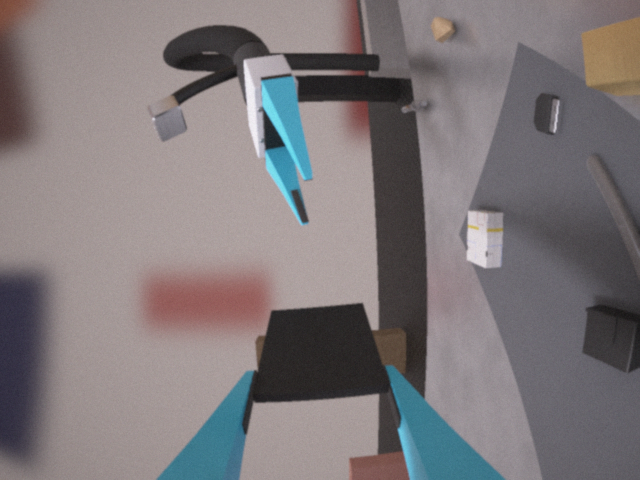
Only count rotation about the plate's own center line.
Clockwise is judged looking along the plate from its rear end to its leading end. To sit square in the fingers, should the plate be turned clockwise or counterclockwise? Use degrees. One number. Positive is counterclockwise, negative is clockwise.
-3
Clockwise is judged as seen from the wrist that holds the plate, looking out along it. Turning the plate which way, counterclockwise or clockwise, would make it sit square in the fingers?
Clockwise
